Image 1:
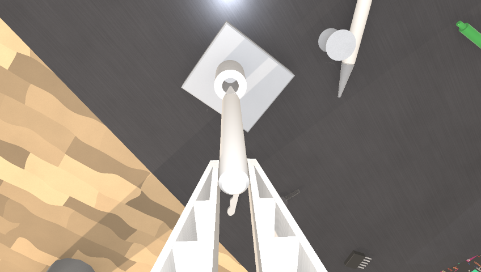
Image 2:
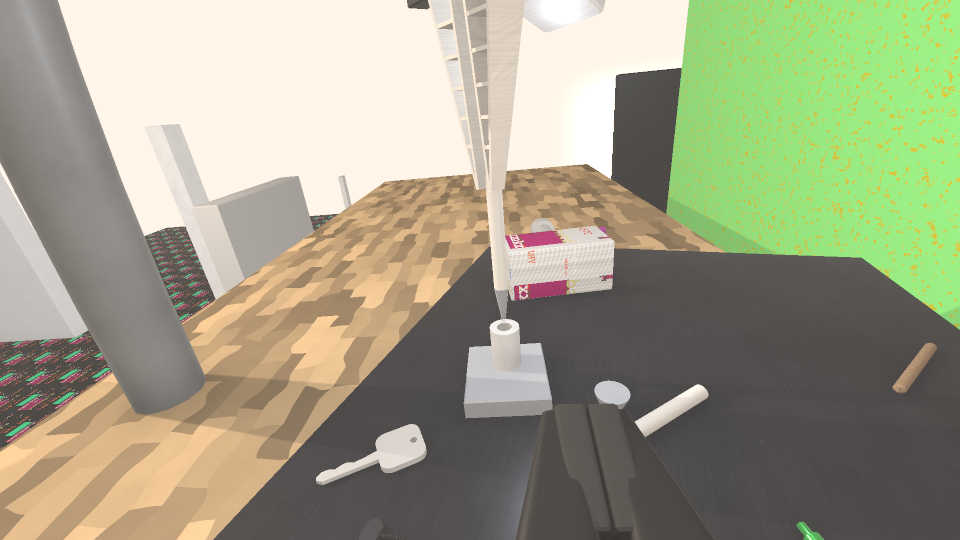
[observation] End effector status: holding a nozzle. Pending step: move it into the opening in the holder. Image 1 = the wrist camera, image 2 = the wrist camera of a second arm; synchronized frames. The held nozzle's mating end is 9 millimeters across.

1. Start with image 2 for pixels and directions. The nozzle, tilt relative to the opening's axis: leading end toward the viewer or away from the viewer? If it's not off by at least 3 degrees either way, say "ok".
ok
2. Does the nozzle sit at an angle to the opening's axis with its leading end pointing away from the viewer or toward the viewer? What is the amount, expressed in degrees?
0 degrees
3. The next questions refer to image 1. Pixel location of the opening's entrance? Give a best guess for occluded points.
(230, 86)
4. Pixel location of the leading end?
(230, 87)
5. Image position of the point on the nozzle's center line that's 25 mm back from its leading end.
(231, 100)
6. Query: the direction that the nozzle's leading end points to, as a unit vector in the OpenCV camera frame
[-0.04, -0.43, 0.90]
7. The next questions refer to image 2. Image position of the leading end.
(504, 322)
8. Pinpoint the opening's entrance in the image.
(504, 326)
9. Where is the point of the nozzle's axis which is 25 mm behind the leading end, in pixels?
(501, 289)
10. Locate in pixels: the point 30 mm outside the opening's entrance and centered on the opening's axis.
(501, 287)
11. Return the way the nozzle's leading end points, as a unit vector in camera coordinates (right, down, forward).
[0.09, 0.91, 0.40]
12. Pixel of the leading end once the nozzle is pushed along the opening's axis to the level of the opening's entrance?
(504, 326)
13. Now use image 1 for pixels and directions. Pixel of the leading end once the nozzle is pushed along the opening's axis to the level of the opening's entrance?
(230, 86)
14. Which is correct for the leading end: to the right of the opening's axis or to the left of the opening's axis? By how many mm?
0.0 mm
